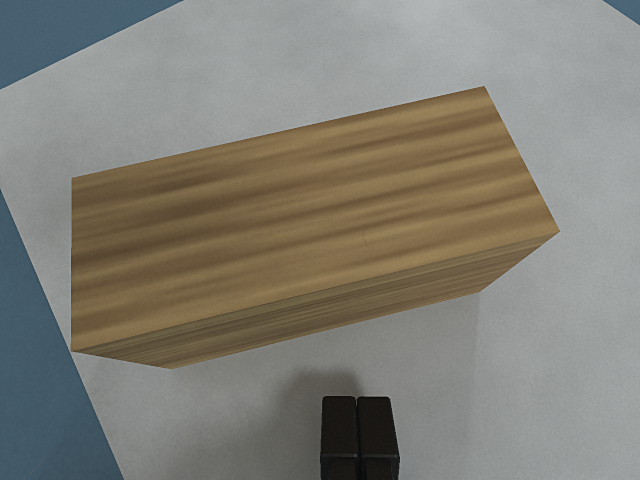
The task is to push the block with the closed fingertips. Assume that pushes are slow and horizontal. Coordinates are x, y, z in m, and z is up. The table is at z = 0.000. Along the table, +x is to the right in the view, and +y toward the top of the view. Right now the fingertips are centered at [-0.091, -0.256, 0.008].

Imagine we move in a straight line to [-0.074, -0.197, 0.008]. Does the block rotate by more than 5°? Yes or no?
Yes
